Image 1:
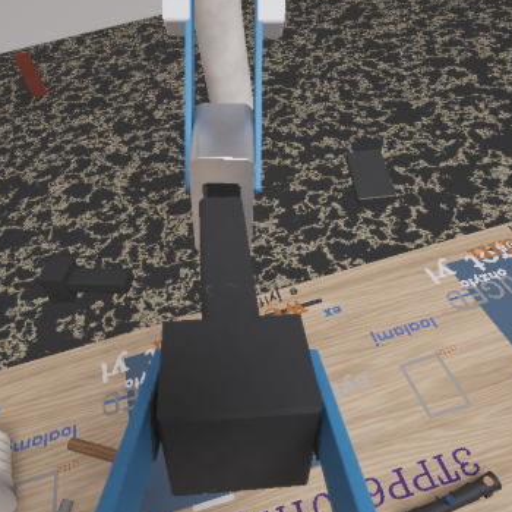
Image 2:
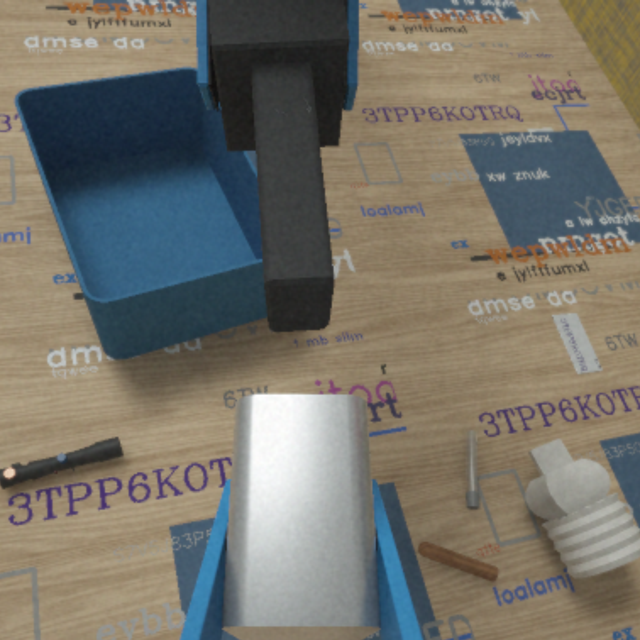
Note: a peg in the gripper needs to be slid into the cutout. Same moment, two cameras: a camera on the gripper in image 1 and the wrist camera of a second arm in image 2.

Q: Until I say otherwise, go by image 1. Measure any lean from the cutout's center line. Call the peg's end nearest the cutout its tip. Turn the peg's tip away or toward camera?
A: toward
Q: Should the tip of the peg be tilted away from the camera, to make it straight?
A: No
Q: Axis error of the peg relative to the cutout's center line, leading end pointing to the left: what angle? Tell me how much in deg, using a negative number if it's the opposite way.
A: 4
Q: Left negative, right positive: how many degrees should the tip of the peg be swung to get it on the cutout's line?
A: 4°
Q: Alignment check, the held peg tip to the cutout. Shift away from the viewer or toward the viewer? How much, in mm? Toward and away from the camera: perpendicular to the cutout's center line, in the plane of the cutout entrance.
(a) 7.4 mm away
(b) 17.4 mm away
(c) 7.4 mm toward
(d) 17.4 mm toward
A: b
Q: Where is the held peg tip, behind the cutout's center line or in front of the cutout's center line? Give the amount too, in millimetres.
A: 17.4 mm in front
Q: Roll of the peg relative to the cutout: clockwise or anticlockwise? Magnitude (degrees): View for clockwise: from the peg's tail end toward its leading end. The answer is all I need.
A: 0 degrees
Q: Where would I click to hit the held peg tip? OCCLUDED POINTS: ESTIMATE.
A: (221, 223)
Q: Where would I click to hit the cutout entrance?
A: (221, 206)
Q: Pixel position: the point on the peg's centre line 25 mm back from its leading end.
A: (224, 261)
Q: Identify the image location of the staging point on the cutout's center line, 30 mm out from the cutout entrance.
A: (220, 250)
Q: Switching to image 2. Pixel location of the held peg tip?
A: (299, 309)
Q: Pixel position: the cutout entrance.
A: (302, 443)
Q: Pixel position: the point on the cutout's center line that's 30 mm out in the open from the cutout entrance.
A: (302, 348)
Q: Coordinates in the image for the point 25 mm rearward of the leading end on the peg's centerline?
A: (292, 230)
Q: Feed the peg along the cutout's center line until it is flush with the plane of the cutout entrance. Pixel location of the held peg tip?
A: (299, 415)
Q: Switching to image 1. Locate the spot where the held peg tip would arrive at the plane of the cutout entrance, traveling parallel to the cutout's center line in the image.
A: (222, 177)
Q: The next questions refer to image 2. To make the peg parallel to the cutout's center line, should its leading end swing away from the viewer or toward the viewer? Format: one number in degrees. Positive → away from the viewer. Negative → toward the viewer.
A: -8
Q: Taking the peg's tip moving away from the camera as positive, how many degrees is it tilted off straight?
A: 8°
